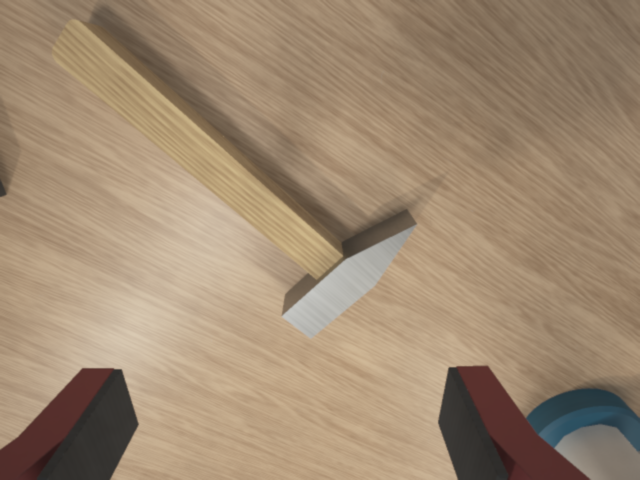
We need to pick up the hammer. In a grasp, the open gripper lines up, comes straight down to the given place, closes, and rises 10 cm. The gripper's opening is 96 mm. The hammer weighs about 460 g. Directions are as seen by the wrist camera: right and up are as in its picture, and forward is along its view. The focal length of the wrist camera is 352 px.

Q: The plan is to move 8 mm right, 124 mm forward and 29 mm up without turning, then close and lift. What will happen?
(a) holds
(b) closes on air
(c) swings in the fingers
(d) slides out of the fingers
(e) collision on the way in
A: a

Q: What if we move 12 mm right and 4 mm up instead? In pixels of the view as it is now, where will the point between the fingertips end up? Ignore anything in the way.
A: (326, 383)

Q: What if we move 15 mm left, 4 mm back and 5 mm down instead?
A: (236, 418)

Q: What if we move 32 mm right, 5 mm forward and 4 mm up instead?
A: (387, 376)

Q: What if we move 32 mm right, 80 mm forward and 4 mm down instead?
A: (361, 337)

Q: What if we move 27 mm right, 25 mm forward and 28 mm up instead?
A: (364, 293)

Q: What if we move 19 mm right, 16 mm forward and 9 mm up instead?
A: (344, 349)

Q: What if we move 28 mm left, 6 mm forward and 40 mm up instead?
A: (204, 266)
